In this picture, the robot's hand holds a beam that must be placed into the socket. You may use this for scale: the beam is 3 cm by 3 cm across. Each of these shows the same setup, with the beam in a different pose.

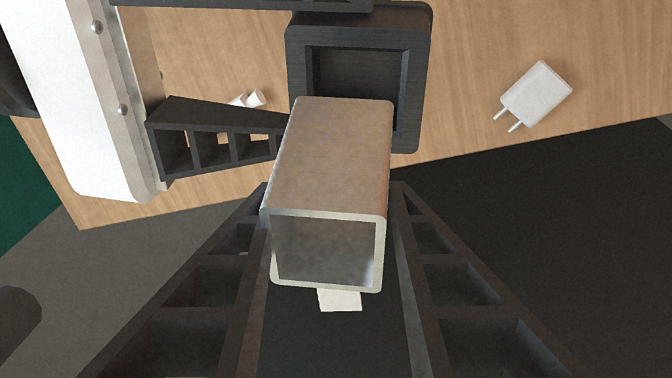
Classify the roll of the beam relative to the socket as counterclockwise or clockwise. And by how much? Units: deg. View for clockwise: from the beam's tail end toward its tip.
0.0 degrees
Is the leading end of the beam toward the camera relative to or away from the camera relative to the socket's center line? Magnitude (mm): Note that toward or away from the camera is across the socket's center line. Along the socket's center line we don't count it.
away, 3.7 mm
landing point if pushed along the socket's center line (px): [350, 103]
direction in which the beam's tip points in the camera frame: [0.12, -0.68, 0.73]

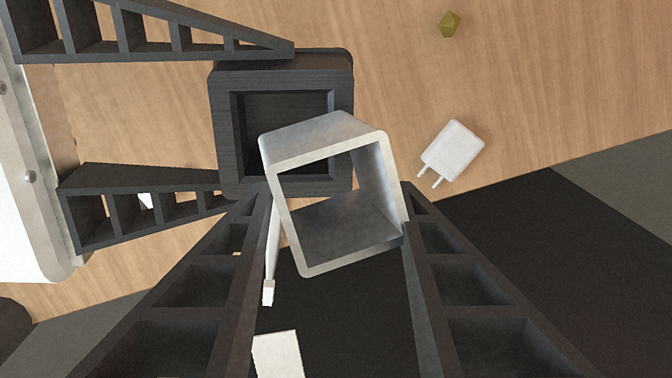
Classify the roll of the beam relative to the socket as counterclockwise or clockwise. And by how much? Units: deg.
counterclockwise, 14.2 degrees
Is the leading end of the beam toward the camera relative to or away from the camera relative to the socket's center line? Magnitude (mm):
away, 4.1 mm
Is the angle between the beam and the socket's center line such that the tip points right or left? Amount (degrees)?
left, 6.9 degrees
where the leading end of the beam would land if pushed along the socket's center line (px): [313, 150]
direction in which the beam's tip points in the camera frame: [-0.19, -0.25, 0.95]
